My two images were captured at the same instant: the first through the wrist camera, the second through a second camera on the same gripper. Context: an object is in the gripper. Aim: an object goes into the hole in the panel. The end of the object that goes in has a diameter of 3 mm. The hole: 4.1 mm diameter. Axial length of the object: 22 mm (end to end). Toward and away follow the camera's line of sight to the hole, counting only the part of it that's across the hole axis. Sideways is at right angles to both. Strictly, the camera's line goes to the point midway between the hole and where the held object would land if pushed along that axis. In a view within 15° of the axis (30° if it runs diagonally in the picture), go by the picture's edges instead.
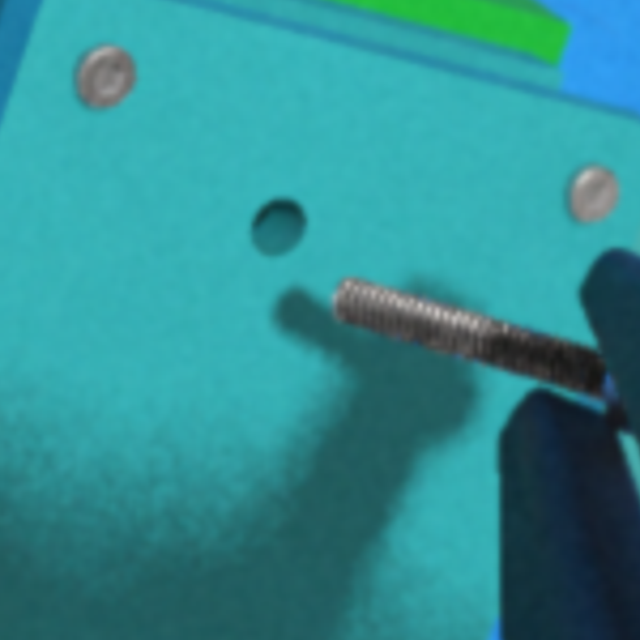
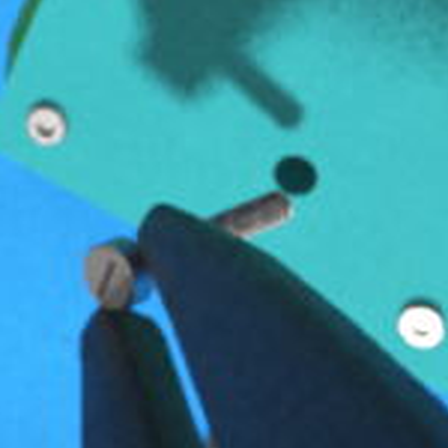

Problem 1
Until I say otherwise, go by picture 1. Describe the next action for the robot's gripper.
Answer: Tilt the object's rear end 18° down in the image and 21° closer to the camera, pivoting on its leading end. Shift the object 1.0 mm up in the image. Then guide it straight in.
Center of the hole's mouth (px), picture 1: [278, 227]
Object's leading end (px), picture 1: [344, 298]
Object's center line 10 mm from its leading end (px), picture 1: [483, 339]
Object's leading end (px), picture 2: [280, 205]
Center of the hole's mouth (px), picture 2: [295, 175]
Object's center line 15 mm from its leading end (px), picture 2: [166, 253]
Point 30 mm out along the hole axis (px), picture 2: [223, 313]
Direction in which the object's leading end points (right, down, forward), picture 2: [0.77, -0.18, 0.61]
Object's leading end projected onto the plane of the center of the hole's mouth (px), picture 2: [300, 166]
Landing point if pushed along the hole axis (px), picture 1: [272, 242]

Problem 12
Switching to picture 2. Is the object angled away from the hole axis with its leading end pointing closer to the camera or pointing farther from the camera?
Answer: Closer
